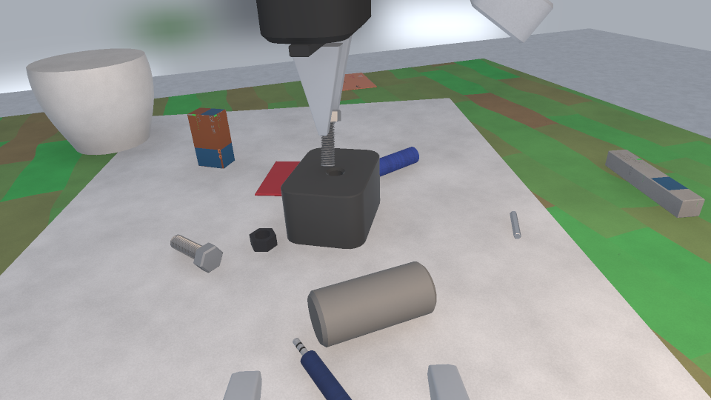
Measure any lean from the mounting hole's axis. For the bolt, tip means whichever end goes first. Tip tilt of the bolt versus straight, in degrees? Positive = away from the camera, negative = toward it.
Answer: -17°
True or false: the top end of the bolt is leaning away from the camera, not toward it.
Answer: True
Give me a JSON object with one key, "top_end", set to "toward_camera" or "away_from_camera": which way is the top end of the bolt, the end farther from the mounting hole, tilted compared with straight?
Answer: {"top_end": "away_from_camera"}
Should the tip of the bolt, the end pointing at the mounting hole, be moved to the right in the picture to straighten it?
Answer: Yes
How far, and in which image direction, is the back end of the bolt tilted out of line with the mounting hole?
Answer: 4° to the right
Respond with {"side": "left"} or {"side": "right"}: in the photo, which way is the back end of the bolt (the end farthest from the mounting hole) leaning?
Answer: {"side": "right"}
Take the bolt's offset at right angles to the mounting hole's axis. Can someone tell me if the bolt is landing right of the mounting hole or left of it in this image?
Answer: It's landing left of it.
